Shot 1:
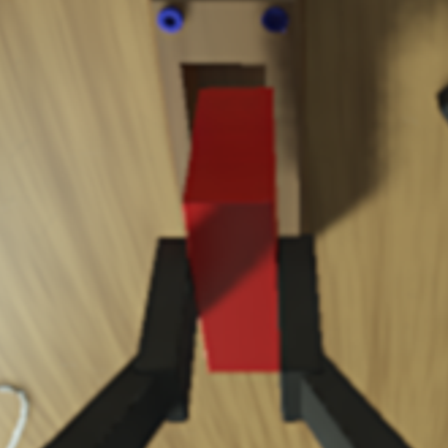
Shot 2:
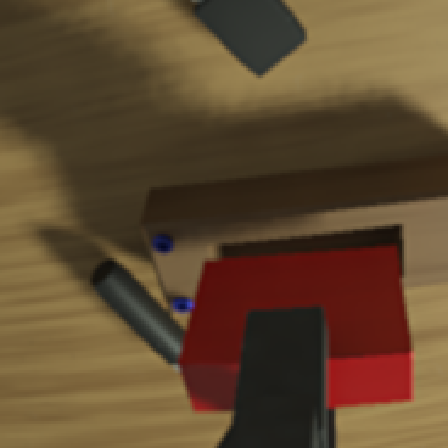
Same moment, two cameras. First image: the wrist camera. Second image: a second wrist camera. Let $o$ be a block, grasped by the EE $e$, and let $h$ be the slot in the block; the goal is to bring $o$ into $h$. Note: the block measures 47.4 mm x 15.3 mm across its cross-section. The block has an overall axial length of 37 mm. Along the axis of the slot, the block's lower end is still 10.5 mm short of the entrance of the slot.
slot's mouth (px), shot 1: [230, 153]
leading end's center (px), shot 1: [243, 177]
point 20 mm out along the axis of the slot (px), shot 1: [218, 211]
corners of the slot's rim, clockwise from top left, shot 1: [179, 62], [265, 63], [274, 229], [201, 226]
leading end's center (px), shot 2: [302, 277]
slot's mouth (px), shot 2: [308, 262]
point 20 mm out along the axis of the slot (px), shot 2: [313, 316]
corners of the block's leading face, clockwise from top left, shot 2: [204, 258], [396, 245], [398, 293], [215, 306]
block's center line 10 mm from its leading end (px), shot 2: [301, 303]
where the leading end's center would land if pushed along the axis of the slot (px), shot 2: [300, 250]
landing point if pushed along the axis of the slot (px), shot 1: [248, 148]
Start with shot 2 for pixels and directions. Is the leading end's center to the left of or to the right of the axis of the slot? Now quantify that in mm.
1.9 mm left
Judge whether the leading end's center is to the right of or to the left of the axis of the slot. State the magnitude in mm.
1.9 mm left
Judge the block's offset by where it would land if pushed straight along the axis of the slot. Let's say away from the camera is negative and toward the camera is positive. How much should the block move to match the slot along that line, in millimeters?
-4.4 mm
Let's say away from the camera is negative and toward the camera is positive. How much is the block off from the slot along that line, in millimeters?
+4.4 mm
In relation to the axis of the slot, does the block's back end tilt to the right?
no
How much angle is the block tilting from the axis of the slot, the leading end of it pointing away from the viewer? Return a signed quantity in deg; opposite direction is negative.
4.7
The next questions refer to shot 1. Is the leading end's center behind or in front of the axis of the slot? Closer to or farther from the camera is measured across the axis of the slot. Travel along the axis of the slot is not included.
in front
